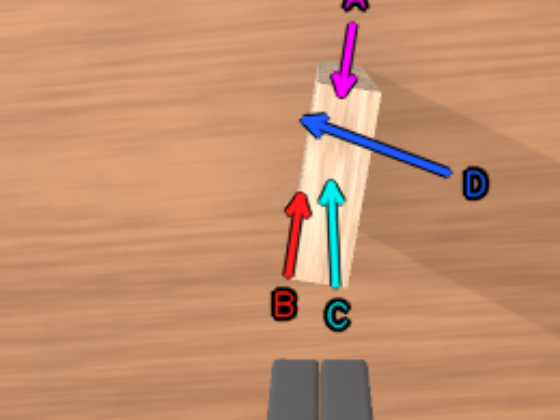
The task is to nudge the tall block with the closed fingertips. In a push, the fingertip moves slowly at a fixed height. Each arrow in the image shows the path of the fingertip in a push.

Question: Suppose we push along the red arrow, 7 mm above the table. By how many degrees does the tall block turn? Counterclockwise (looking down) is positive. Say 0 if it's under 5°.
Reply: 0
